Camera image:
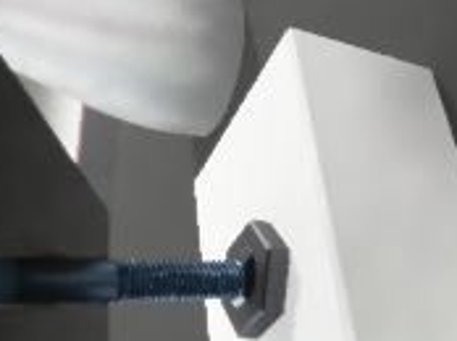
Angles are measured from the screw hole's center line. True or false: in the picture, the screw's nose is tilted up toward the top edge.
True
